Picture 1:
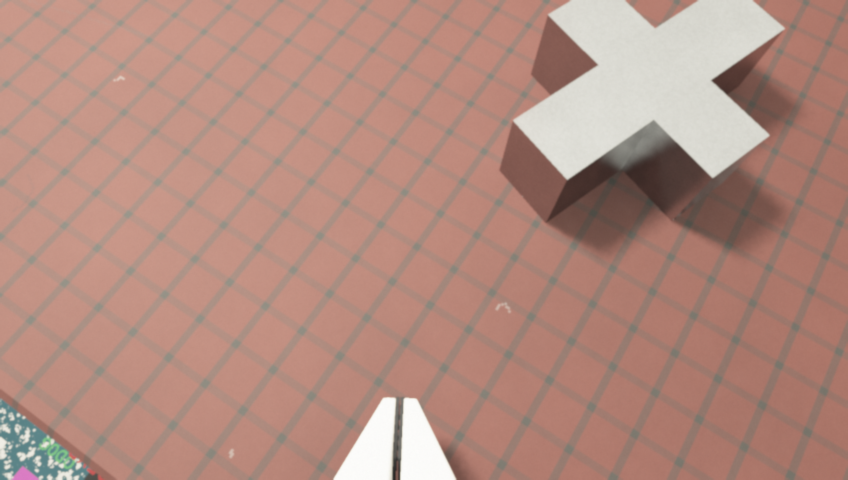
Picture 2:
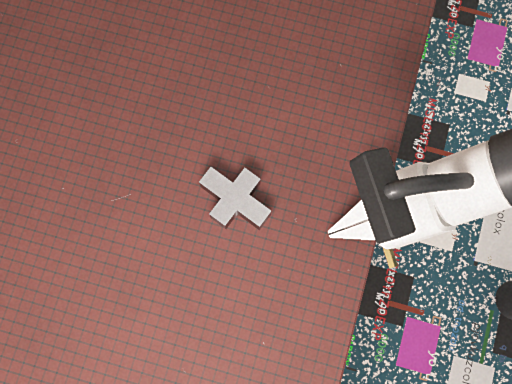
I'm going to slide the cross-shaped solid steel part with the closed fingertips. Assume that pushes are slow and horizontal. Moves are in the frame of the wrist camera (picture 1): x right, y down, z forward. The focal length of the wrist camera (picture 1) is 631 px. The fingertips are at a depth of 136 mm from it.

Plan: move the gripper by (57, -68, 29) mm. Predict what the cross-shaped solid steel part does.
It slides along with almost no turn.

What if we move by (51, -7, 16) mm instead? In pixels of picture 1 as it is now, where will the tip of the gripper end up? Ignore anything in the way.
(614, 362)

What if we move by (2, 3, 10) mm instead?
(411, 407)
